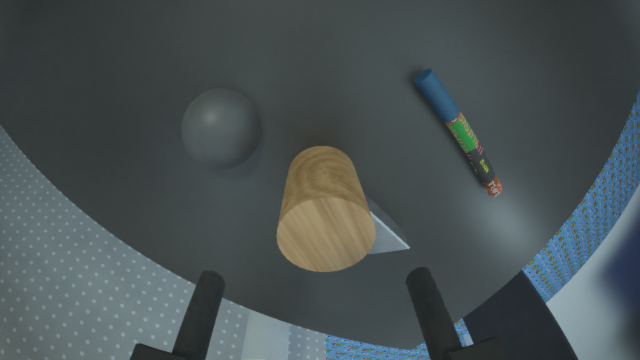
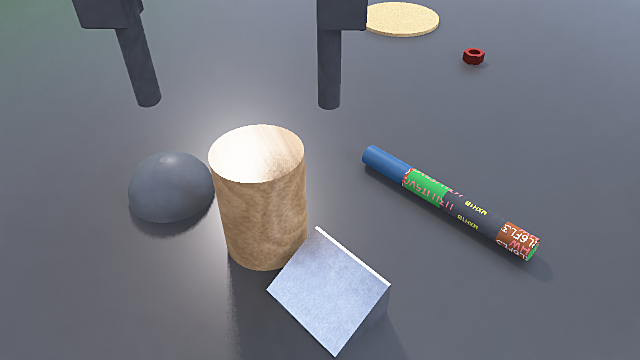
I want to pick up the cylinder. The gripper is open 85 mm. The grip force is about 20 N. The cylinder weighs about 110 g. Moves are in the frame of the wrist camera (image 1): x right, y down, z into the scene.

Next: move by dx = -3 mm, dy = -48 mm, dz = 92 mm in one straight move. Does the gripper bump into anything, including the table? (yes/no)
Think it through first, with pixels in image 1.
Path of the gripper's tip: (315, 284) to (313, 178)
Height above the table: 107 mm to 3 mm
After 98 mm, the body of the gripper hits the cylinder at (278, 225).
Answer: yes
